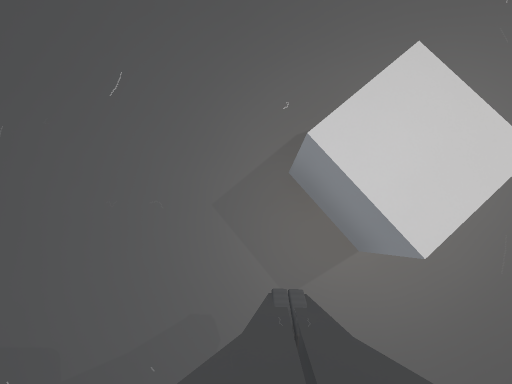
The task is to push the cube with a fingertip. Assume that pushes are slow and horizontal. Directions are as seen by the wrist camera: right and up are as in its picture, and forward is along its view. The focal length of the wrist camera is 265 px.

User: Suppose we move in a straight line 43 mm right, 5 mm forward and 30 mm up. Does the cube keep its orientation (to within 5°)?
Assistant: No

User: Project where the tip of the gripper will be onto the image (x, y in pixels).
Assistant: (410, 213)

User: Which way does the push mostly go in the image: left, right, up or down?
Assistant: right

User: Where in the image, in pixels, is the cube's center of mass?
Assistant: (383, 164)

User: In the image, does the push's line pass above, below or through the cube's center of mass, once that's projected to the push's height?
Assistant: Below it
